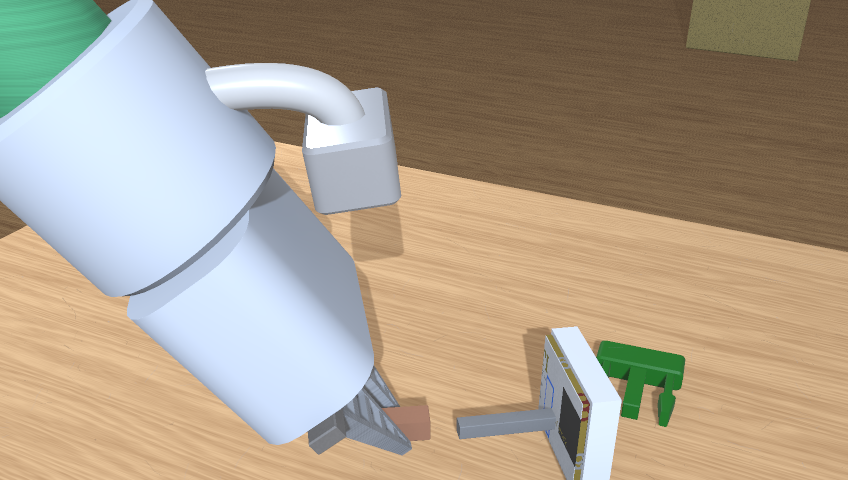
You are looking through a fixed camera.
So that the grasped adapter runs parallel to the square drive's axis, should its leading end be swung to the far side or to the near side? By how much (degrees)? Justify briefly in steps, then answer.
If it were straight, the grasped adapter would be seen about 81° from end-on
It's seen about 83° from end-on
Its back end leans 83 - 81 = 2° to the far side, so its leading end points to the near side
=> far side, 2 degrees
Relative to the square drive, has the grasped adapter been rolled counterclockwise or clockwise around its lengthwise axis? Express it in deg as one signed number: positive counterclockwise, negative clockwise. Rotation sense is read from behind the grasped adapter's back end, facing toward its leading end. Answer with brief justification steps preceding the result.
Across its leading end, its midline runs from (426, 407) to (430, 438)
Matched to the square drive, that would run from (426, 411) to (430, 434)
So it's rolled about 19° clockwise
=> -19
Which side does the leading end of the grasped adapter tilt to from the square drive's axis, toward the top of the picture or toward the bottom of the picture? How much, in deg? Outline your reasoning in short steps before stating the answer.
Leading end at (428, 422)
10 mm back along its center line: (403, 424)
If it were straight, that would be at (403, 425)
The difference has a component of 0.8 px toward the top of the picture
At about 2.57 px/mm, that's 0.8 / 2.57 = 0.3 mm
Its back end leans asin(0.3 / 10) = 2° that way, so its leading end points toward the bottom of the picture
=> down, 2 degrees
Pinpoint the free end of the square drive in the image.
(458, 428)
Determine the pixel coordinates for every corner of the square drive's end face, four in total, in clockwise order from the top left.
(456, 417), (460, 427), (459, 439), (456, 429)
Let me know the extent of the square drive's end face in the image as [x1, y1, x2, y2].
[456, 417, 460, 439]
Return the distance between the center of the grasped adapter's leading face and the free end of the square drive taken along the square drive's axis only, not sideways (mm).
11.4 mm
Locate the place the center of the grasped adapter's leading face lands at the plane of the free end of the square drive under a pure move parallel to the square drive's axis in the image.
(456, 419)
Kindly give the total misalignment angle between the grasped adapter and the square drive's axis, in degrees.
3 degrees
